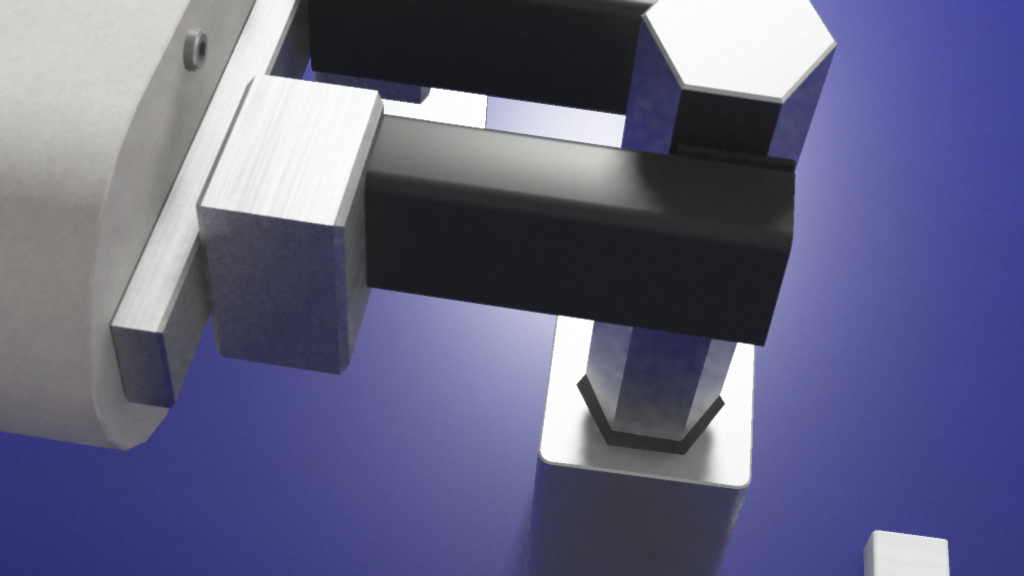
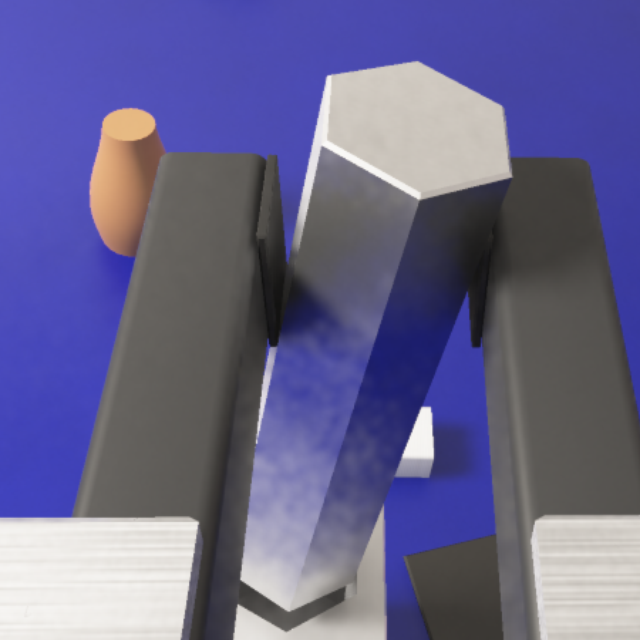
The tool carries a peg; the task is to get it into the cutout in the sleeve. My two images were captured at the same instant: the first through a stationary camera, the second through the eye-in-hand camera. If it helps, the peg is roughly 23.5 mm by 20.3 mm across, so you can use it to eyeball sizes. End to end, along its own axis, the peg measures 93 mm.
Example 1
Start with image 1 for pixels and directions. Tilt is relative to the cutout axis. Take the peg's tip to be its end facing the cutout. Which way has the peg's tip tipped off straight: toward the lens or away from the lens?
Away from the lens, by 6°.
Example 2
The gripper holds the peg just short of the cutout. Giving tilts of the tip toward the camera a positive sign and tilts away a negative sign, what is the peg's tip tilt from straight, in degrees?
-6°
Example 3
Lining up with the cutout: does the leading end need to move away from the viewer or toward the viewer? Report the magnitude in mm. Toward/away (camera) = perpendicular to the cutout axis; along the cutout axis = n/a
Away, 0.4 mm
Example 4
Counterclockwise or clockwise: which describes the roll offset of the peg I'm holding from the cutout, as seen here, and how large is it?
Clockwise, 2°.
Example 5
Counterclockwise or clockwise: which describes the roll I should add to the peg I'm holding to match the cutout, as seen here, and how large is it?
Counterclockwise, 2°.
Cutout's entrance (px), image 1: (650, 394)
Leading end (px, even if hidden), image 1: (652, 384)
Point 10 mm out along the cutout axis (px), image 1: (657, 362)
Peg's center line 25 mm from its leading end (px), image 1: (670, 311)
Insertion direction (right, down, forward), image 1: [-0.05, 0.60, 0.80]
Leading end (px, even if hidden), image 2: (293, 545)
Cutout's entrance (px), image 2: (289, 556)
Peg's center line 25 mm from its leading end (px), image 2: (317, 464)
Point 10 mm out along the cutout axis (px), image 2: (292, 527)
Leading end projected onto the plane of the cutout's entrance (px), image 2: (292, 557)
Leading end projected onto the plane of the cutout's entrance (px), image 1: (650, 396)
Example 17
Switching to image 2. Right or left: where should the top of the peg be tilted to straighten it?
left
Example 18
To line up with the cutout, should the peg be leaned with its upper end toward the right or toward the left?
Its upper end should be leaned toward the left.
